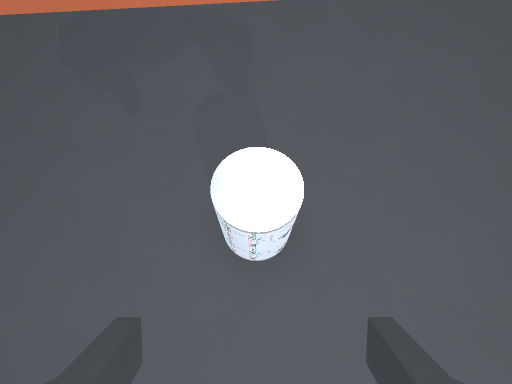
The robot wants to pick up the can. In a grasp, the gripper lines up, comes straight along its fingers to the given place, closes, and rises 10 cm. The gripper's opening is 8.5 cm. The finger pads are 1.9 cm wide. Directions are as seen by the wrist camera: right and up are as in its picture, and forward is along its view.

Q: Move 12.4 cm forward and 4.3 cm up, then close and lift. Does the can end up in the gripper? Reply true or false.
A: true

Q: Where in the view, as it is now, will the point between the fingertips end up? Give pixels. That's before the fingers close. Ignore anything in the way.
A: [255, 208]
